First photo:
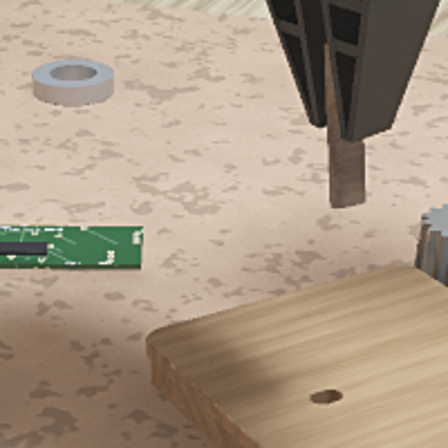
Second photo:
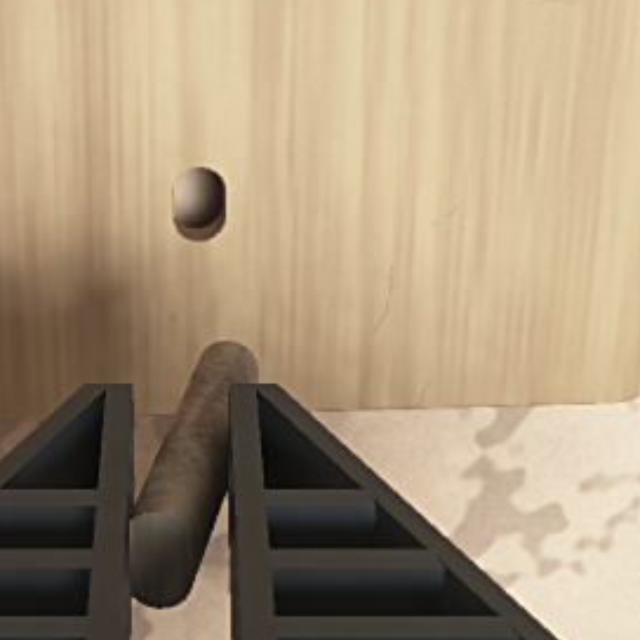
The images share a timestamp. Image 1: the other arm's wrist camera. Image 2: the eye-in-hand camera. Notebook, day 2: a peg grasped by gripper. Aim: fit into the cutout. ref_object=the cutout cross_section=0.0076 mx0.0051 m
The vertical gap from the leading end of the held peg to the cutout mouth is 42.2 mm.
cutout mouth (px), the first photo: [326, 396]
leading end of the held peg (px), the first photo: [347, 204]
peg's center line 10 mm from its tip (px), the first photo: [346, 149]
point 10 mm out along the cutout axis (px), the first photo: [331, 355]
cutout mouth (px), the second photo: [199, 205]
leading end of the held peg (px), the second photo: [228, 383]
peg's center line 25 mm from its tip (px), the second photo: [168, 534]
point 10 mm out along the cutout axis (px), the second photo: [207, 242]
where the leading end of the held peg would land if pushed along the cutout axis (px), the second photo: [191, 200]
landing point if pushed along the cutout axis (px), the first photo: [326, 394]
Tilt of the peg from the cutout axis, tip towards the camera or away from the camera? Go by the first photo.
towards
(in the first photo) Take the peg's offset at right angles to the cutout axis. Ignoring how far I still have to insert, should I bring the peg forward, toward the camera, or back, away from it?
I should bring it forward.
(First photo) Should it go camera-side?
Yes.
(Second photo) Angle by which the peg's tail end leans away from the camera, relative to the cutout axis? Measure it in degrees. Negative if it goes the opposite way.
-3
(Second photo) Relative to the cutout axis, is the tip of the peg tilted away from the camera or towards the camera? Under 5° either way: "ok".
ok
